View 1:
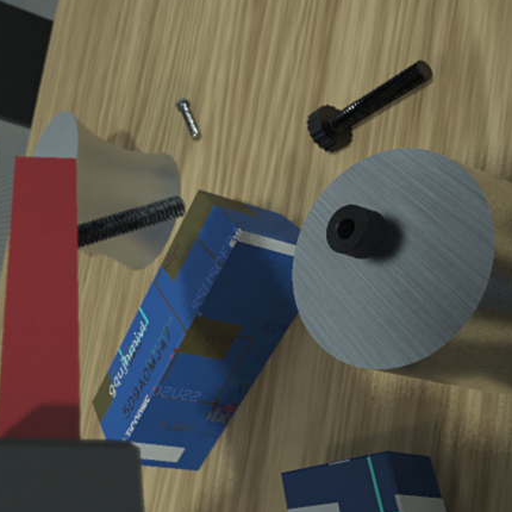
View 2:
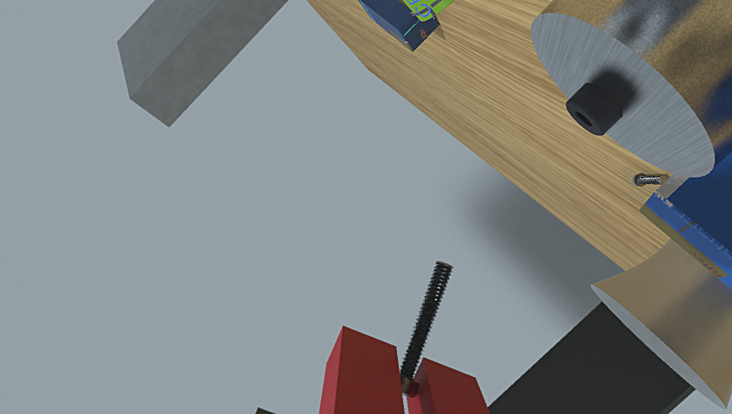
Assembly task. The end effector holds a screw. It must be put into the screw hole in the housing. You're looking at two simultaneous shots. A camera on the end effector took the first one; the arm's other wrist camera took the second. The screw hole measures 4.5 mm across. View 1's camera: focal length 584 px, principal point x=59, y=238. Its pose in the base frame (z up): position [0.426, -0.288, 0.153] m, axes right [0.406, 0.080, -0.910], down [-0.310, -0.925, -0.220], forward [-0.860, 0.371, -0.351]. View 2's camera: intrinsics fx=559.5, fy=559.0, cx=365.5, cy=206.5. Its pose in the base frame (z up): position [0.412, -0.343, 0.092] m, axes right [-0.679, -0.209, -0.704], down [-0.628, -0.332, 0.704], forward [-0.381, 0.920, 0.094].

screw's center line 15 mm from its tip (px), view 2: x=420, y=333
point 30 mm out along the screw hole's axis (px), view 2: x=481, y=218
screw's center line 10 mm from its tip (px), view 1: x=128, y=221
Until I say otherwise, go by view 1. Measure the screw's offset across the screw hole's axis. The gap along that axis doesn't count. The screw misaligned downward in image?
Yes
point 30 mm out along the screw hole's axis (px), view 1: x=227, y=192
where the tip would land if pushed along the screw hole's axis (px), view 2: x=596, y=117
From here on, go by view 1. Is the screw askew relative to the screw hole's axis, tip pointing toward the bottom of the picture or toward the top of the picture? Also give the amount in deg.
29° up
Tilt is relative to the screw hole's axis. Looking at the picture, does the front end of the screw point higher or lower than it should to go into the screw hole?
higher
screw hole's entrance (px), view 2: x=583, y=119
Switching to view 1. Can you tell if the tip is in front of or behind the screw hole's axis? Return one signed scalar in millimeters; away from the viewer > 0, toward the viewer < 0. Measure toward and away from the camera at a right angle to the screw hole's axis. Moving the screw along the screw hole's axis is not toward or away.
-5.7
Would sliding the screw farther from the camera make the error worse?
No
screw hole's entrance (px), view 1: x=344, y=228
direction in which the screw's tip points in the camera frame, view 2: [0.36, -0.91, 0.22]
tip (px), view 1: x=180, y=205
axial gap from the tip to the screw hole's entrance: 42.3 mm
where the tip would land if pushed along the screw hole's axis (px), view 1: x=358, y=256
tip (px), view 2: x=445, y=264
